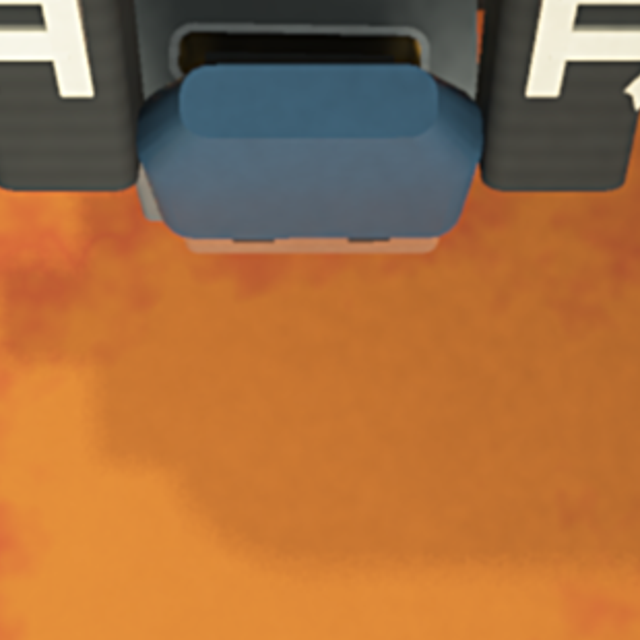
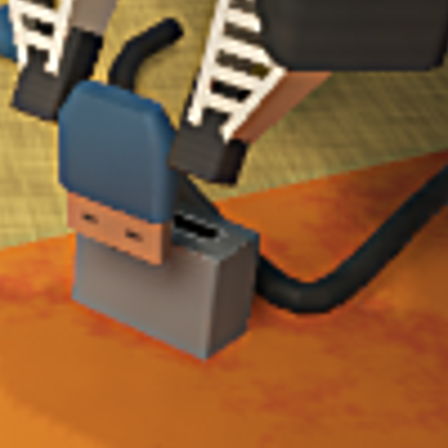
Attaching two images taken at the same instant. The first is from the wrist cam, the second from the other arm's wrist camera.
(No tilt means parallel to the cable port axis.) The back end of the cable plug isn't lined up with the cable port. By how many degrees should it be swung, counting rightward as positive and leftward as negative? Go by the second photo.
+3.7°

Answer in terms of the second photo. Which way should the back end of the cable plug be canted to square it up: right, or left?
It should be canted right.

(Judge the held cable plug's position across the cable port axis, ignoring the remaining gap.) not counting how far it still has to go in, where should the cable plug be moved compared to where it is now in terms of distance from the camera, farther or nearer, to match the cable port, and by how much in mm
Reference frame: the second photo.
farther, 15.9 mm

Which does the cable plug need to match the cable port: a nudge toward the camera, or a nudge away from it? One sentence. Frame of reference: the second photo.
It needs a nudge away from the camera.

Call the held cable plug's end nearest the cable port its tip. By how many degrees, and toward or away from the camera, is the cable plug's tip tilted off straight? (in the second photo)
4.8 degrees, away from the camera.

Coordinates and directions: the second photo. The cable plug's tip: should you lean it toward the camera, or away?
toward

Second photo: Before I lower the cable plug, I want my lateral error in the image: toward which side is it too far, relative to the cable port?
The left.

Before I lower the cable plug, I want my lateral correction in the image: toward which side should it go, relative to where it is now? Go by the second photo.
The right.
